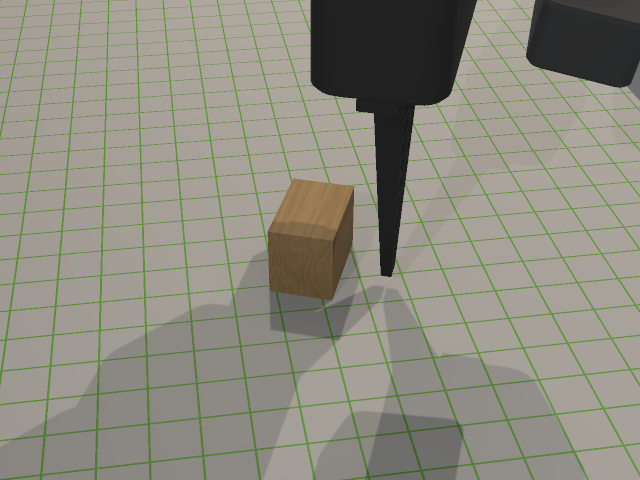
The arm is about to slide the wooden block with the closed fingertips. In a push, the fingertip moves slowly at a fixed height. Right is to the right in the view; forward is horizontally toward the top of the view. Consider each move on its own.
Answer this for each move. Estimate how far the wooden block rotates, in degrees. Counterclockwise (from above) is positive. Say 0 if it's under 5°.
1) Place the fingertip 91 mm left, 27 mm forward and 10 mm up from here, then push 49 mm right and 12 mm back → 0
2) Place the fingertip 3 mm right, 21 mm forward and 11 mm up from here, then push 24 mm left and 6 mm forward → 12
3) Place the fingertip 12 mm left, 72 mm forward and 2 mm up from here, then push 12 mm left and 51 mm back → -12
